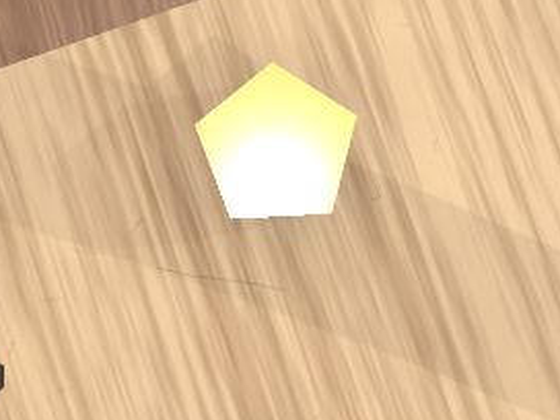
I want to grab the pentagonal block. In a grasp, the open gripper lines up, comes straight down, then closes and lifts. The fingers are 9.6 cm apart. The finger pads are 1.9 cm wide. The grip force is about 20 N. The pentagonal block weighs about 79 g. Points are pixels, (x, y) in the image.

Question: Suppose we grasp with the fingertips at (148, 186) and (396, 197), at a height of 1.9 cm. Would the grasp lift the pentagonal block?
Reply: Yes
